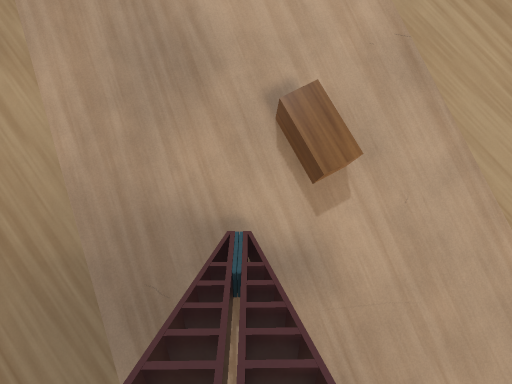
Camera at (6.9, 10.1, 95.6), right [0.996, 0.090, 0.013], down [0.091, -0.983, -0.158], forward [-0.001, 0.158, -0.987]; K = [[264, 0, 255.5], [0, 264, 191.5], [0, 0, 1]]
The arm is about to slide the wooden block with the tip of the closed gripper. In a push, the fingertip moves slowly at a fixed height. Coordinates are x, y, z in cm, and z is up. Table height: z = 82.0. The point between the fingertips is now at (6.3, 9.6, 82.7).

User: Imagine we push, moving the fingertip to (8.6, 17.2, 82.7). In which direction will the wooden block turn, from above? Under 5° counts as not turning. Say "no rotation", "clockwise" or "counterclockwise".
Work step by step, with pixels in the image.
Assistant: The push goes from (239, 243) to (296, 99).
In the image, it goes mostly up.
The center of mass is at (315, 134).
The push's line passes left of the center of mass.
Pushing up, left of the center of mass, turns it clockwise.
Answer: clockwise
